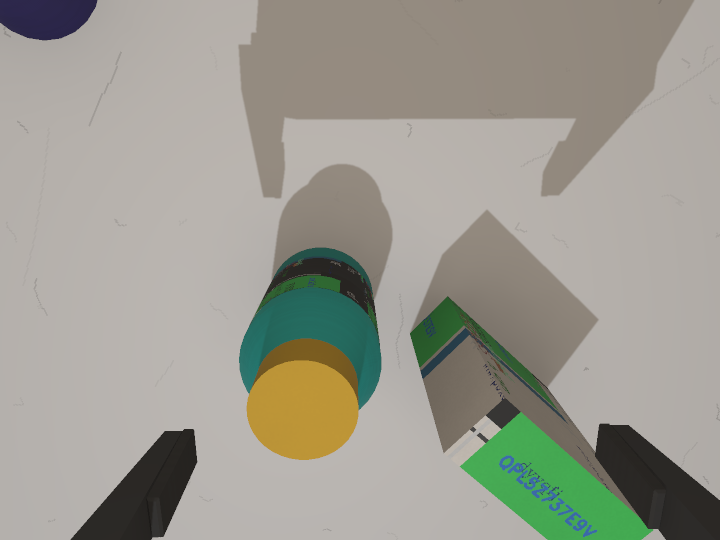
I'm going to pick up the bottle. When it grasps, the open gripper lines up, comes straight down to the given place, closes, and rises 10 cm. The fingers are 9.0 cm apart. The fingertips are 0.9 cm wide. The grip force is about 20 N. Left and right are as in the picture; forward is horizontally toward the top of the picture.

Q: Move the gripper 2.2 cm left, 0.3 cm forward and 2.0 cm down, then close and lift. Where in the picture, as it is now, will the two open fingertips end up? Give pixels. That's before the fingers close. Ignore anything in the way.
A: (132, 389) and (479, 385)

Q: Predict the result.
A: It's held firmly, and lifts cleanly.
